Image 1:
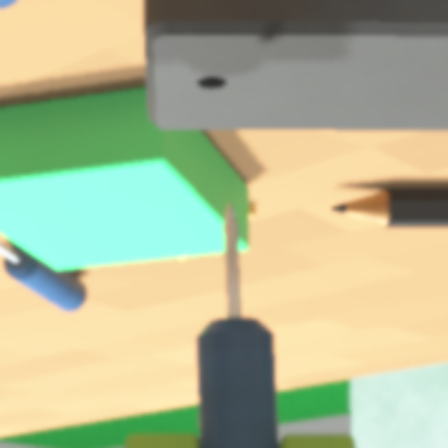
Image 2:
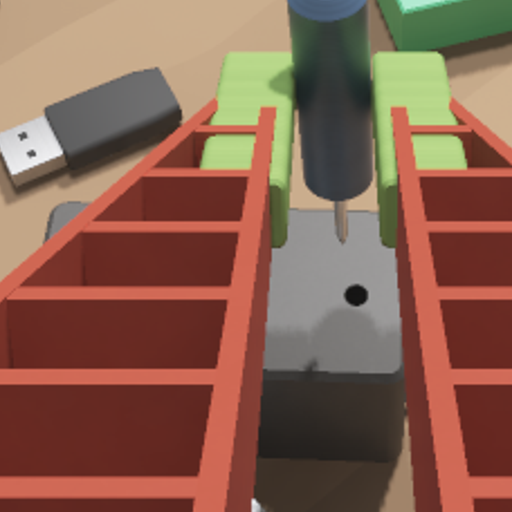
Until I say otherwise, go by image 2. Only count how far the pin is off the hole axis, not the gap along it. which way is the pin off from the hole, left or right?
left

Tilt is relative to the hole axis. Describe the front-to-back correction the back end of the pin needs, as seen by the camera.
Leaning toward the camera

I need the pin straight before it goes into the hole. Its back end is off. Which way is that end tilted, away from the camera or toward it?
Away from the camera.

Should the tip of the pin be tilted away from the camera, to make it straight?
Yes
